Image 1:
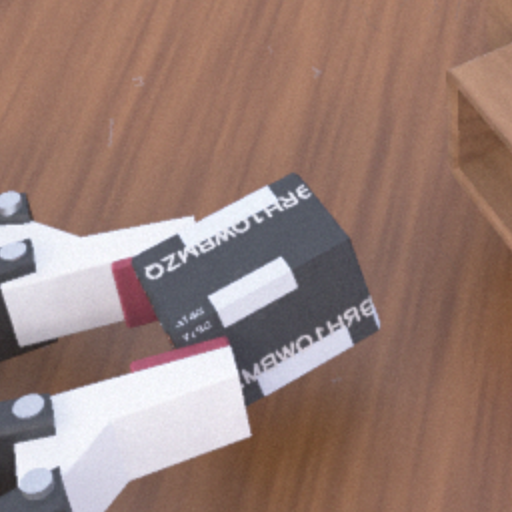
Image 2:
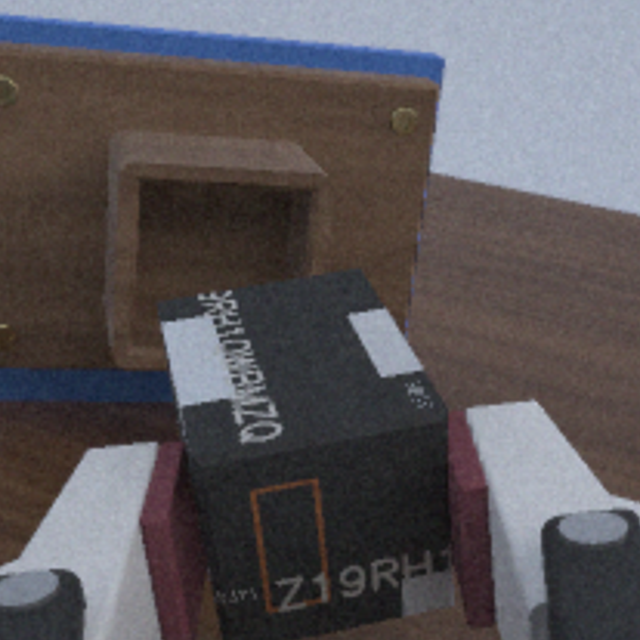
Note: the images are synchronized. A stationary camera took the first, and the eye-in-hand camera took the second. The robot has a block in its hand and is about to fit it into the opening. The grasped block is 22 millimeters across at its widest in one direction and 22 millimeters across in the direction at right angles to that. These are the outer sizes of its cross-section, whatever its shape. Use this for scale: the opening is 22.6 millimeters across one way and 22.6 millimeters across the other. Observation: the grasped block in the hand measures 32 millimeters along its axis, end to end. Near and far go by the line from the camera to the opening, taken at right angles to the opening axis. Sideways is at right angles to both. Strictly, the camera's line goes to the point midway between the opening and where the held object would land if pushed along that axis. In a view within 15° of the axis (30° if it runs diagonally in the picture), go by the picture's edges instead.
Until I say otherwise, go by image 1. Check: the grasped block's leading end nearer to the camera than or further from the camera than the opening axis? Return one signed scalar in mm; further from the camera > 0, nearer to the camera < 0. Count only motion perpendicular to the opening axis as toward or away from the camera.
0.7

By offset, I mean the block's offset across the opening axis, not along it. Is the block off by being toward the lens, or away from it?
Away from the lens, 0.7 mm.

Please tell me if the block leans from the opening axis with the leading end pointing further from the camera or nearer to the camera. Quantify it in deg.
4 degrees nearer

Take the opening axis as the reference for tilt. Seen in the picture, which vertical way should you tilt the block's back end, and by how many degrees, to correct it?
Up, 4°

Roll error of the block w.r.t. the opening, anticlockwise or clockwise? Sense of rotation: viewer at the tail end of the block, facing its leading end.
Anticlockwise

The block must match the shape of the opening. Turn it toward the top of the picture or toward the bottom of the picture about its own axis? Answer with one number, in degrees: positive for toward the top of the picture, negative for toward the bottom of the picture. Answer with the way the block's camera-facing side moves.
-12

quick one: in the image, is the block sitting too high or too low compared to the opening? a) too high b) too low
b

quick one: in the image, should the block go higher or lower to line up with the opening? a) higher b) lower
a

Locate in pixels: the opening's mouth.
[486, 168]

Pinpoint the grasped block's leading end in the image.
[339, 248]

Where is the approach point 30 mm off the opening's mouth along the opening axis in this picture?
[338, 237]

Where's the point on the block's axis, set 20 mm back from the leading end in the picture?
[235, 305]

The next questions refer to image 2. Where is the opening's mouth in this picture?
[222, 272]

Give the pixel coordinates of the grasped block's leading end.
[269, 371]

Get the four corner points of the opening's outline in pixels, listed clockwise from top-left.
[140, 184], [313, 194], [296, 353], [132, 350]

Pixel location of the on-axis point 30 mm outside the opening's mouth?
[260, 355]

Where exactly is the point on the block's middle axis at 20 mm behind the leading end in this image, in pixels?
[306, 468]

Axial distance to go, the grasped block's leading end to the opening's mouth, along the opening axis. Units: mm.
30.5 mm

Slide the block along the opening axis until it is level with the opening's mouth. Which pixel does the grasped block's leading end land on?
[229, 285]

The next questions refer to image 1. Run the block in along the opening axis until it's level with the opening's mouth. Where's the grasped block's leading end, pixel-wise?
[489, 178]

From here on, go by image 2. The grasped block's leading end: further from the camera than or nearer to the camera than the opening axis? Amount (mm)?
2.0 mm further

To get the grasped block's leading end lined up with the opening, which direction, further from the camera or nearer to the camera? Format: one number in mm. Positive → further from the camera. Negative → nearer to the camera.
-2.0
